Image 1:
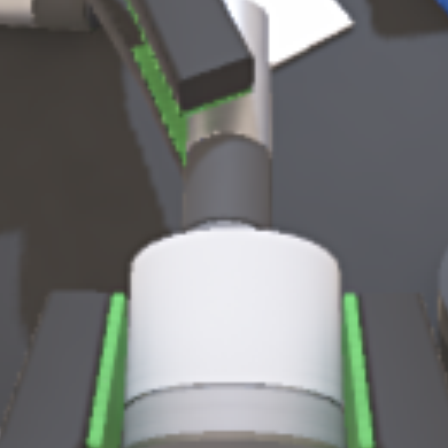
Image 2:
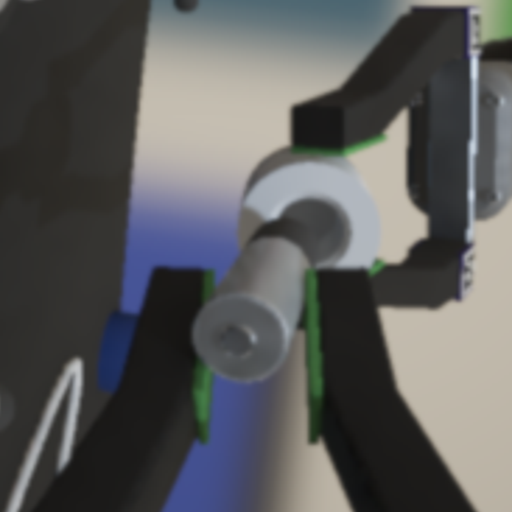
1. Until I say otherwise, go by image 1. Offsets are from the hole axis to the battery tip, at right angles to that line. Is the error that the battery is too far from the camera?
Yes
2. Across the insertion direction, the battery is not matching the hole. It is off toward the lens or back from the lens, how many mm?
Back from the lens, 5.4 mm.
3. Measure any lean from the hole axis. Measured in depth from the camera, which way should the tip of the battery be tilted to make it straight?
Away from the camera
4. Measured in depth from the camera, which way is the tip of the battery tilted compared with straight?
Toward the camera
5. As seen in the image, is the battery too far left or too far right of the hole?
Too far left
